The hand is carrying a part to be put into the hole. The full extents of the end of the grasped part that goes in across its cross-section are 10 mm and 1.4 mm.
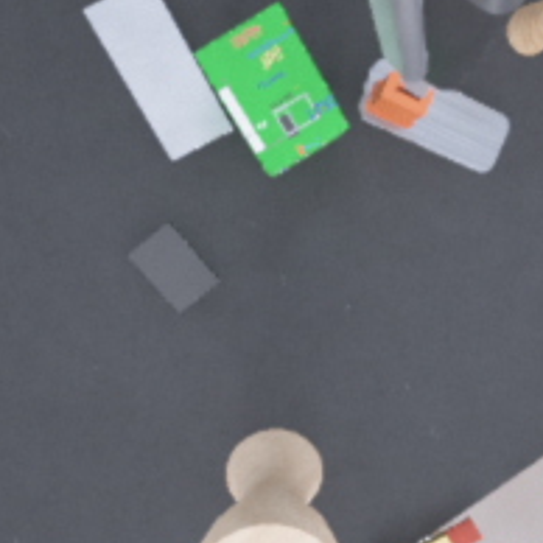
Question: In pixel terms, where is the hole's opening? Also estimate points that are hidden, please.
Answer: (408, 93)

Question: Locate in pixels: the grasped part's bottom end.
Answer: (412, 91)

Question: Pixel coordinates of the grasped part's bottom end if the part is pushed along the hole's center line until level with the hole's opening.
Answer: (399, 100)

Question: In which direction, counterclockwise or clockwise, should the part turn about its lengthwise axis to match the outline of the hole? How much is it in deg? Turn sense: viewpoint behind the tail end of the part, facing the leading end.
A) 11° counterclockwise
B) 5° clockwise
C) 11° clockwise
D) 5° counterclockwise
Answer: A

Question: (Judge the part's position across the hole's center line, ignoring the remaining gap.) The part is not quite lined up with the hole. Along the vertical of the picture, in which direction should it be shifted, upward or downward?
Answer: Upward

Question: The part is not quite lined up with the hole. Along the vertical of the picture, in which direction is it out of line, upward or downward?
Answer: Downward

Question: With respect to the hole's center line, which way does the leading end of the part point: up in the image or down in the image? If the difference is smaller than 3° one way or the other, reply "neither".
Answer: neither

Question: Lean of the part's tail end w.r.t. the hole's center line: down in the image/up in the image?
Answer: up

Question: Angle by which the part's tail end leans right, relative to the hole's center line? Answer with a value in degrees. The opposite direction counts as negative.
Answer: -7

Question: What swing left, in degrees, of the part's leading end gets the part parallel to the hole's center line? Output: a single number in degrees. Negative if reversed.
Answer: 7

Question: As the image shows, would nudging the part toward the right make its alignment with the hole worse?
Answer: No

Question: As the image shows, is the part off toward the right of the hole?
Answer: No
